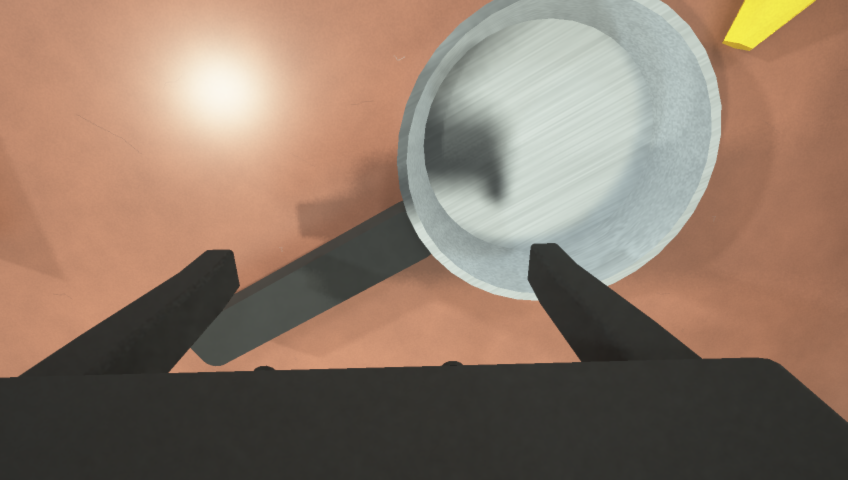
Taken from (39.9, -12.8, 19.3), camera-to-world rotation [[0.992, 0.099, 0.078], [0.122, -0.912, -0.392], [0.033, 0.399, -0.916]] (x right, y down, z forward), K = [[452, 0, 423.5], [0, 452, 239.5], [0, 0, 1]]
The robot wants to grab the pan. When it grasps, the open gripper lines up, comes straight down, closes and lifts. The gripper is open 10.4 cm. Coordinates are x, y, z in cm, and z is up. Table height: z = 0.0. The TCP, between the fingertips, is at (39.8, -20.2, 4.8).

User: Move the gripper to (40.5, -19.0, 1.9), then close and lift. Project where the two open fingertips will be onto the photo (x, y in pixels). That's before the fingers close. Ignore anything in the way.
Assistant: (278, 211) and (534, 207)

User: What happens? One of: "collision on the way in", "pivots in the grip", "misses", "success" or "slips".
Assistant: pivots in the grip

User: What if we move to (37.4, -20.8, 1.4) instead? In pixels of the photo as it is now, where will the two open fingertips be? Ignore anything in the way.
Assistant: (208, 240) and (452, 235)

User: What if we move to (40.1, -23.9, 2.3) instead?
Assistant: (267, 318) and (503, 313)

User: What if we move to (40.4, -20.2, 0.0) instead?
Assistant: (286, 221) and (515, 217)

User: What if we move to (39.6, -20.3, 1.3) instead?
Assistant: (259, 233) and (501, 228)
